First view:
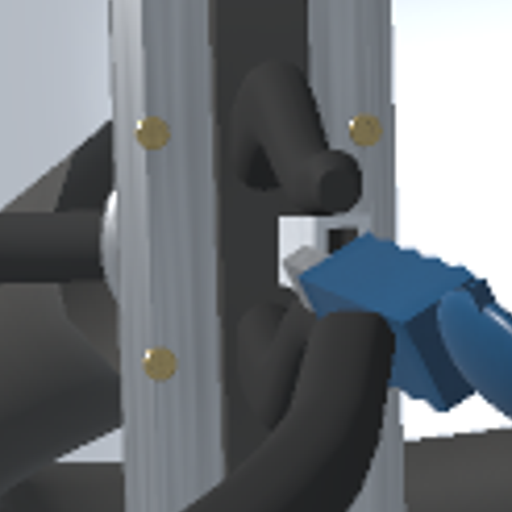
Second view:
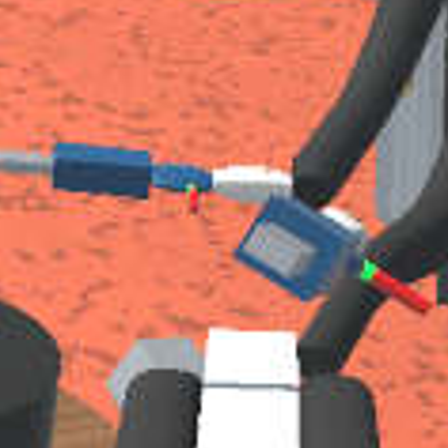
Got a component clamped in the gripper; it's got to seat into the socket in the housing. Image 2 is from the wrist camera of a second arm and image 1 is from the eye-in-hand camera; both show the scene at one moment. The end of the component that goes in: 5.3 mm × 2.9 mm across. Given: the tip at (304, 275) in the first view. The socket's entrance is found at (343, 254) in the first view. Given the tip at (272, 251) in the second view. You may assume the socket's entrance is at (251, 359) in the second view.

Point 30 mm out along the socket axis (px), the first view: (386, 259)
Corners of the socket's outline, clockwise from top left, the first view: (326, 228), (357, 227), (359, 281), (328, 282)
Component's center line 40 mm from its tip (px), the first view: (502, 361)
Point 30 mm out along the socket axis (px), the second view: (255, 258)
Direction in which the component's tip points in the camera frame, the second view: [-0.16, 0.09, -0.98]
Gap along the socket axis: 15.3 mm
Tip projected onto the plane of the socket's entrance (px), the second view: (271, 303)
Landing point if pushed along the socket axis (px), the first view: (288, 272)
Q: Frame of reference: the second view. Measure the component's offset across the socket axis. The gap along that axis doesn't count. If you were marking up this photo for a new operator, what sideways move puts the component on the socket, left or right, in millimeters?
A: Left, 1.7 mm
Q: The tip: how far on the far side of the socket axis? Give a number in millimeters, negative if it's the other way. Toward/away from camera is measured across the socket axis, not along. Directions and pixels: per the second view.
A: -5.6
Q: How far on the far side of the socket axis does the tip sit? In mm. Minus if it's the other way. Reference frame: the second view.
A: -5.6
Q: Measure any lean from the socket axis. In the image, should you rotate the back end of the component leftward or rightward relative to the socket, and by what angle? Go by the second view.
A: Leftward, 8°
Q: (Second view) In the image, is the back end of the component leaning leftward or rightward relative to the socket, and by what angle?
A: Rightward, 8°
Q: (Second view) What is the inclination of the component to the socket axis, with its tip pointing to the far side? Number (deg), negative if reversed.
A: -16
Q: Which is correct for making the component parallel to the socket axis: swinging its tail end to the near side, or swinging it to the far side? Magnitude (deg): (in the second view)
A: Near side, 16°
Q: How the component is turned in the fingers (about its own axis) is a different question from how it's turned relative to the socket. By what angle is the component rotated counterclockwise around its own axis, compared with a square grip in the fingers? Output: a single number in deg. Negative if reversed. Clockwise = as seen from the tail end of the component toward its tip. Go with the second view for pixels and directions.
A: 29
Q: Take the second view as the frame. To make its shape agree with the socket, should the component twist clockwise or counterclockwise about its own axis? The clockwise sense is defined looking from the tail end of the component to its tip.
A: Clockwise
